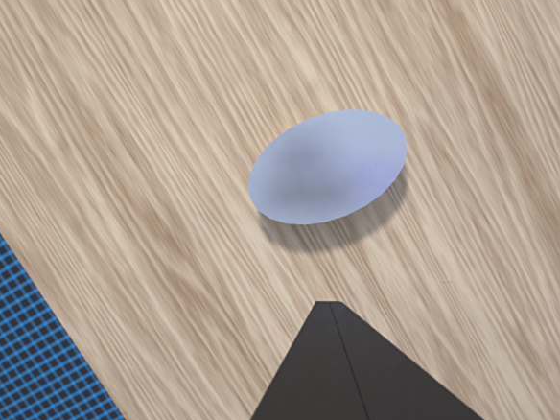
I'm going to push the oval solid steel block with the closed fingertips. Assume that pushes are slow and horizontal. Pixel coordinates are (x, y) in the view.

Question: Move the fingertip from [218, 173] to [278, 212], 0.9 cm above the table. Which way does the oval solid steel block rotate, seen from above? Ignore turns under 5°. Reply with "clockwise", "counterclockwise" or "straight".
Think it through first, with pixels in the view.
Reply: In the view, it goes mostly right.
The center of mass is at [325, 167].
The push's line passes below the center of mass.
Pushing right, below the center of mass, turns it counterclockwise.
Answer: counterclockwise
